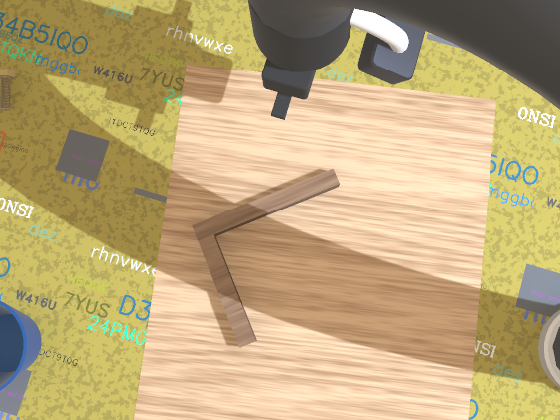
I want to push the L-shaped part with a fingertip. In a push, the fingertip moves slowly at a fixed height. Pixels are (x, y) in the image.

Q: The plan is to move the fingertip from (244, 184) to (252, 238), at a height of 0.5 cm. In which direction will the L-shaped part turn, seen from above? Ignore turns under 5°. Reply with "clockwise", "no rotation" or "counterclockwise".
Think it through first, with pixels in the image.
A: In the image, it goes mostly down.
The center of mass is at (250, 241).
The push's line passes through the center of mass.
Pushing down, through the center of mass, slides it with almost no turn.
Answer: no rotation
